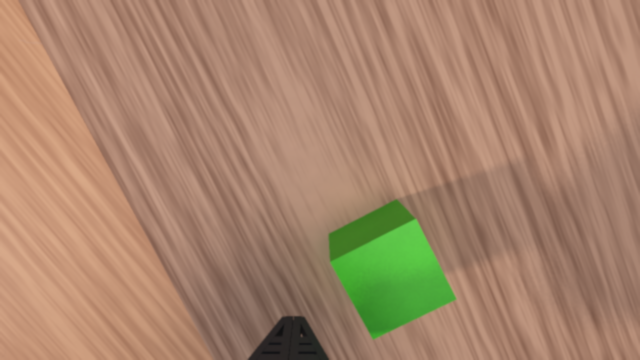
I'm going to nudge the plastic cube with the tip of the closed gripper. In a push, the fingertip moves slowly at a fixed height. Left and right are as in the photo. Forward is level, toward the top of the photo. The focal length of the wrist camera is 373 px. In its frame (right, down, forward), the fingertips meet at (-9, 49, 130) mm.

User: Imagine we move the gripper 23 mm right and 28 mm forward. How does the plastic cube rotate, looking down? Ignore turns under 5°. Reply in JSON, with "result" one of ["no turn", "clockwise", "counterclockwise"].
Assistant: {"result": "clockwise"}
